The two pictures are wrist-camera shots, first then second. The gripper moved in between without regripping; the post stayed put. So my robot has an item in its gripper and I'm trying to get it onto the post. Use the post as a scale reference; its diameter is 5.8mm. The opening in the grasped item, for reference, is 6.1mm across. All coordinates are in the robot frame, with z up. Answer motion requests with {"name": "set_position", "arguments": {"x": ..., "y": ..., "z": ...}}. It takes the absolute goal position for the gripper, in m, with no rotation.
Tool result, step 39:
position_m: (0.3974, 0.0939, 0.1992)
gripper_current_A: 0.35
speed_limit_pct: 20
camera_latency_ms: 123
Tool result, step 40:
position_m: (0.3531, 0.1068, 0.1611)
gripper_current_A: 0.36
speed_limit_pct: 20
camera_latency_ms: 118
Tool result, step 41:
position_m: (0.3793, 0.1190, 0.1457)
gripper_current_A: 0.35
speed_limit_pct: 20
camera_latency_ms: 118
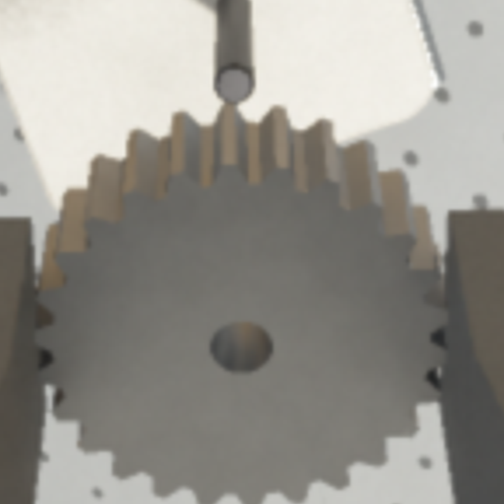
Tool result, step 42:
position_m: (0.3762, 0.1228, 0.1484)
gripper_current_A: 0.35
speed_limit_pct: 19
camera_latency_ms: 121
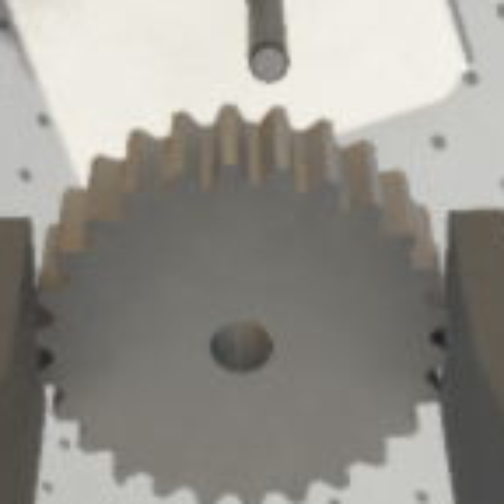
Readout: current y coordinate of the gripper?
0.1228
